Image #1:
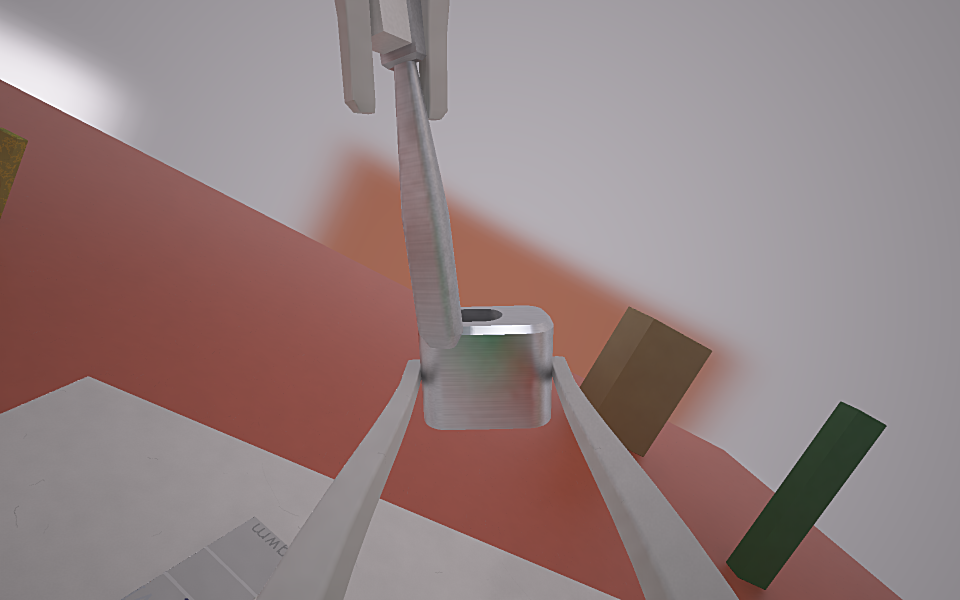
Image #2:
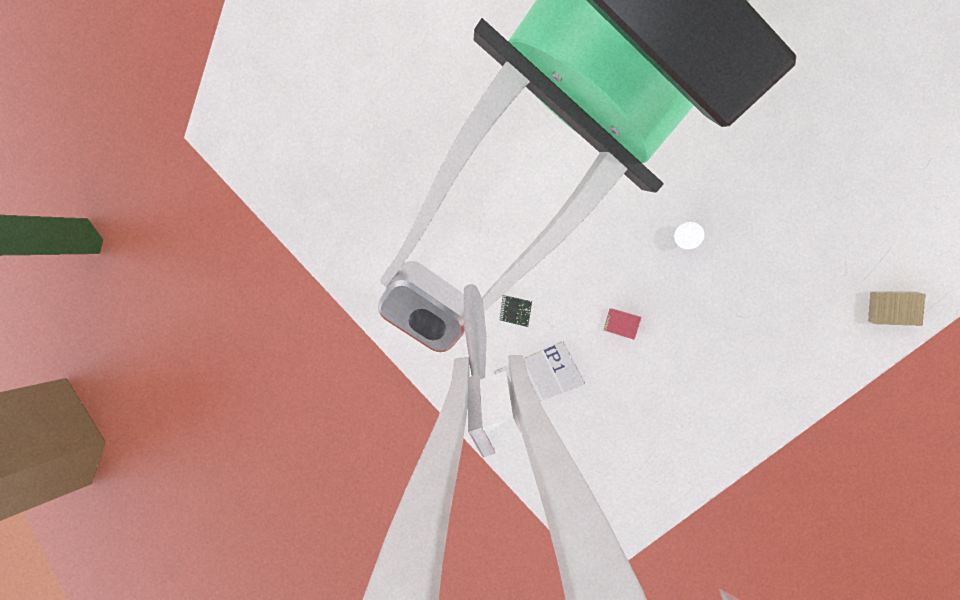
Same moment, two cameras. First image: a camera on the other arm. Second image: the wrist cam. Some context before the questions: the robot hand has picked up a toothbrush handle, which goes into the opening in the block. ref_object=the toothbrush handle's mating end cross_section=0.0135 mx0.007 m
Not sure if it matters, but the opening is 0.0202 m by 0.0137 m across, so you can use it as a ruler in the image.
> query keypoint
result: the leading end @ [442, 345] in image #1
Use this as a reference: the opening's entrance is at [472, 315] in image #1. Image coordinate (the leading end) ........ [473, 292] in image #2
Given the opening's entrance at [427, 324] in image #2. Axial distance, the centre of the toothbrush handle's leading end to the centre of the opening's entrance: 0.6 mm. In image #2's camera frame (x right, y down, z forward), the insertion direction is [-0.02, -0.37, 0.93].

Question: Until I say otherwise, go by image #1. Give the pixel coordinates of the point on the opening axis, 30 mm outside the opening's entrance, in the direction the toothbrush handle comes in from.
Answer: [470, 226]

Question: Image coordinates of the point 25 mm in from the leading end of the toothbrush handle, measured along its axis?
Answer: [430, 255]

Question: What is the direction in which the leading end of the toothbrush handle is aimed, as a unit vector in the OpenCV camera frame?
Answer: [0.11, 0.97, 0.21]

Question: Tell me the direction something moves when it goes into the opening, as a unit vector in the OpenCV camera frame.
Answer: [0.03, 0.96, 0.28]

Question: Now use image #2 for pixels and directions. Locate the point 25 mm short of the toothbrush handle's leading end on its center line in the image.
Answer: [474, 318]

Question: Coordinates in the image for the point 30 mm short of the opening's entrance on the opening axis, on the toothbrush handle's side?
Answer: [420, 353]

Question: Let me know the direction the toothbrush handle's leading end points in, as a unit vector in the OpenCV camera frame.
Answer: [-0.04, -0.46, 0.89]

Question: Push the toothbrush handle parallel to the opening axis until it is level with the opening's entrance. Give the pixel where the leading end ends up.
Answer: [473, 292]

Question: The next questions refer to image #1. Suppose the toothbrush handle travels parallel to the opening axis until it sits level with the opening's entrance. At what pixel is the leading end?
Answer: [442, 347]

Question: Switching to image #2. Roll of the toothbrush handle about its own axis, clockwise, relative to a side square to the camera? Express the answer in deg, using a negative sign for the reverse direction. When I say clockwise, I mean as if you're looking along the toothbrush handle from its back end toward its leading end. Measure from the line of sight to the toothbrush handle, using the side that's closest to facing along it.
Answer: -19

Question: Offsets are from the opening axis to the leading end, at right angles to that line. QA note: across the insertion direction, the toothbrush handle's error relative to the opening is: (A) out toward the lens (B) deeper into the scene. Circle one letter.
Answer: A

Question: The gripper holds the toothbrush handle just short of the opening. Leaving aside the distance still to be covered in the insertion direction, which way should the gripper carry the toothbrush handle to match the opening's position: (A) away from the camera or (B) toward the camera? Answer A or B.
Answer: A

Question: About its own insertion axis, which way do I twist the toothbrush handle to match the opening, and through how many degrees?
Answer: Counterclockwise, through 31 degrees.

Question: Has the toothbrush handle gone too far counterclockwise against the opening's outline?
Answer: No

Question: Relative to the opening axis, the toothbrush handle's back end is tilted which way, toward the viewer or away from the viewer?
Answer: away

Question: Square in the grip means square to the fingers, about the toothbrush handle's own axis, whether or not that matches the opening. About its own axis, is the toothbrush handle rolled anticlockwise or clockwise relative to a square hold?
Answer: anticlockwise

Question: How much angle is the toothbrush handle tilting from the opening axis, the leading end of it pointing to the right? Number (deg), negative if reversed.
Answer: -2

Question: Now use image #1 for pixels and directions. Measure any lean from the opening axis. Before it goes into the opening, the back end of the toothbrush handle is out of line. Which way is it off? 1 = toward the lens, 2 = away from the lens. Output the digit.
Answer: 2
